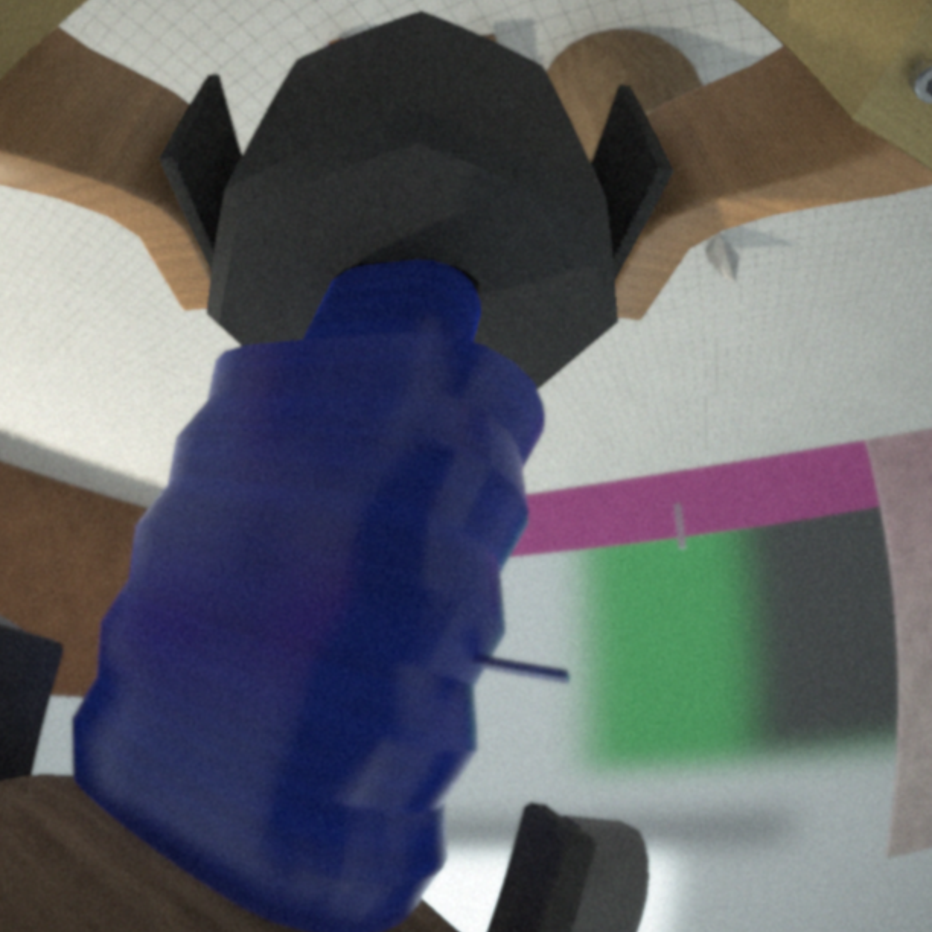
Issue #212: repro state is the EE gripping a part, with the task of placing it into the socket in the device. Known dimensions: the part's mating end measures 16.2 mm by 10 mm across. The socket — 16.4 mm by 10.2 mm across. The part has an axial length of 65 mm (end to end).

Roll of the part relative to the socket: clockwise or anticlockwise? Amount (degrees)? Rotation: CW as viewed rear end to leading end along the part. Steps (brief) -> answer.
Across its leading end, its midline runs from (339, 304) to (476, 294)
Matched to the socket, that would run from (332, 285) to (477, 314)
So it's rolled about 21° anticlockwise
=> 21 degrees anticlockwise

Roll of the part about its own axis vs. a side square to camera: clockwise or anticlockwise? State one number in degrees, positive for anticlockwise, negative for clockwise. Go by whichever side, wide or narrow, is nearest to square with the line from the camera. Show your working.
Across its leading end, its midline runs from (339, 304) to (476, 294)
Square to the camera, that would run from (333, 272) to (473, 326)
So it's rolled about 35° anticlockwise
=> 35

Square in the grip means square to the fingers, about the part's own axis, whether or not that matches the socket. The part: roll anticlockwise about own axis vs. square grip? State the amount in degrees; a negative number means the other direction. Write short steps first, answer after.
Across its leading end, its midline runs from (339, 304) to (476, 294)
Square in the fingers, that would run from (332, 285) to (477, 314)
So it's rolled about 21° anticlockwise
=> 21

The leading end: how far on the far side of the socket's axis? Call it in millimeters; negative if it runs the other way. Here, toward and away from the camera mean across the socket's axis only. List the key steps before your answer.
Leading end at (403, 298), socket at (405, 297)
Gap along the axis ≈ 2.0 mm
Pushed straight in, it lands at (404, 284)
Its miss has a component of 12.6 px nearer to the camera
Scale that way ≈ 6.6 px/mm
Offset = 12.6 / 6.6 = 1.9 mm
=> -1.9

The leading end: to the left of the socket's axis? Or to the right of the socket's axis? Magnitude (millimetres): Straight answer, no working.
0.2 mm left

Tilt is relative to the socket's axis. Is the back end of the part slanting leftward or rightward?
It slants leftward.

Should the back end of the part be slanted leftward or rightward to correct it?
It should be slanted rightward.

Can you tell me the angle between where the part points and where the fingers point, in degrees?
0

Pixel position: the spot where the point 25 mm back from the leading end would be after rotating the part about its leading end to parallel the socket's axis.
(396, 541)

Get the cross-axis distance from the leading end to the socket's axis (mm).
1.9
